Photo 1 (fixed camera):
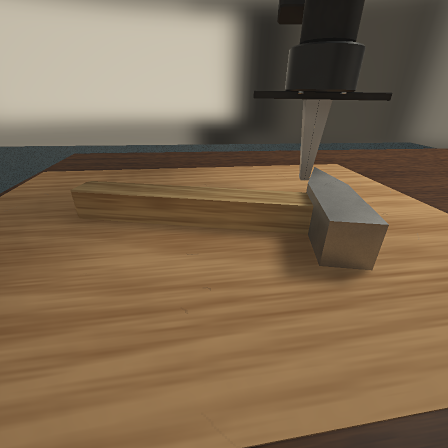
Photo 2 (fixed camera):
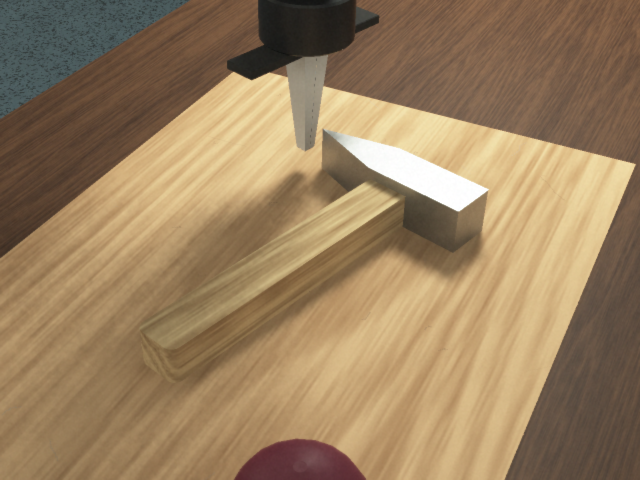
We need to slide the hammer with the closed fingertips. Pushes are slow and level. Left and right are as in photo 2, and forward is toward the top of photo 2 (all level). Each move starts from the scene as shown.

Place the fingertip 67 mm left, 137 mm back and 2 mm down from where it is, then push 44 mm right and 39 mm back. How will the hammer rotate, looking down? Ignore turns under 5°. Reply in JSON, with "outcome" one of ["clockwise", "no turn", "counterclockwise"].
{"outcome": "counterclockwise"}

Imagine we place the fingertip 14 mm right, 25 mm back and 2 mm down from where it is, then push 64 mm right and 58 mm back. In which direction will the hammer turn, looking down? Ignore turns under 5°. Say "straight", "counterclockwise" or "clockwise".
counterclockwise

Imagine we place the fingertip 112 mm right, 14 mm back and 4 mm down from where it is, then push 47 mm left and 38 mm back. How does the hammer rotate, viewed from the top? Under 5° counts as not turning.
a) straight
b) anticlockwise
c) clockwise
a

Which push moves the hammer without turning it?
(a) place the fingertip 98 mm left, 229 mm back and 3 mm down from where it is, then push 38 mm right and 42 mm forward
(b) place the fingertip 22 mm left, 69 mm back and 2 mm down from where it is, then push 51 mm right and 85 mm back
(a)

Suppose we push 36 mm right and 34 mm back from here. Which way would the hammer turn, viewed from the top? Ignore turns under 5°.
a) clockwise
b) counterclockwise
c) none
a
